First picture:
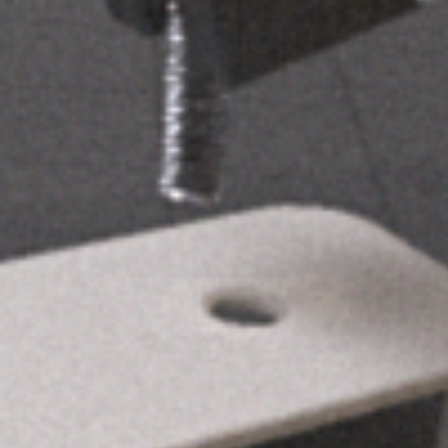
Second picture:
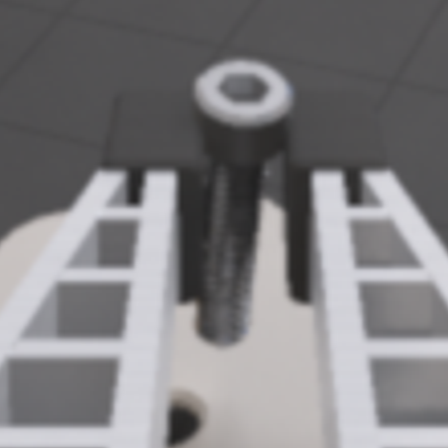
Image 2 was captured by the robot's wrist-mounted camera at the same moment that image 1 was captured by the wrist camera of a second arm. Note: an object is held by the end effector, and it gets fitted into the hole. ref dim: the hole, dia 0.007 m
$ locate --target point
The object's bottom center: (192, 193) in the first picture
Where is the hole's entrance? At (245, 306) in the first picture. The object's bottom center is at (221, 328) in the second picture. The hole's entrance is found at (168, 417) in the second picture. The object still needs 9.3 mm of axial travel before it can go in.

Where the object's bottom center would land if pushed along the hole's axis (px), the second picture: (227, 392)

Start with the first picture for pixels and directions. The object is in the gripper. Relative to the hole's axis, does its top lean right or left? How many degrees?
2.1° left

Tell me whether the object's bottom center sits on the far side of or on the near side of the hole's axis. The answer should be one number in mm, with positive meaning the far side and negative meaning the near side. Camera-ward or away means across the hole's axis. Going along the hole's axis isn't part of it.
3.8

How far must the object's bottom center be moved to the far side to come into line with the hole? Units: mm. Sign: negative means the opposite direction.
-3.8
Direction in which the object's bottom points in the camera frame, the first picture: [-0.05, 0.94, 0.33]
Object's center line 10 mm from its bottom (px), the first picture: (199, 88)

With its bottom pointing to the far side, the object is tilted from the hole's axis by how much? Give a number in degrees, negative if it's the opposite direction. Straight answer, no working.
-8.4
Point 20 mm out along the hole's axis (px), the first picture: (267, 108)
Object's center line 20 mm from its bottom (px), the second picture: (234, 185)
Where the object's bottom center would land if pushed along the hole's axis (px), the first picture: (184, 282)

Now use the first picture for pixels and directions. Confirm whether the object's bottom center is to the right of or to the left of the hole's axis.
Left
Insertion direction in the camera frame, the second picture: [0.07, 0.84, 0.54]
